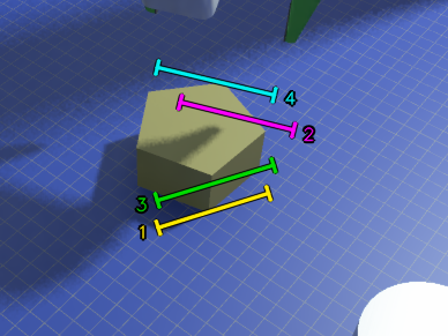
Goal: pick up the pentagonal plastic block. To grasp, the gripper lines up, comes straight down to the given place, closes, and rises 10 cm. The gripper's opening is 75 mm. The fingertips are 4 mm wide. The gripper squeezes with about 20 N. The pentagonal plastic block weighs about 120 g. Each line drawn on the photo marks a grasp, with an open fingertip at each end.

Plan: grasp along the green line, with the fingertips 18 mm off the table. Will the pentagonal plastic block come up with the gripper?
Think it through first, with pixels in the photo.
Open fingertips: (157, 200) and (273, 165)
Way in: clear.
The fingers overlap it by 17 mm from their tips.
They meet a corner or a slope.
That's too steep for friction to hold.
Answer: No.
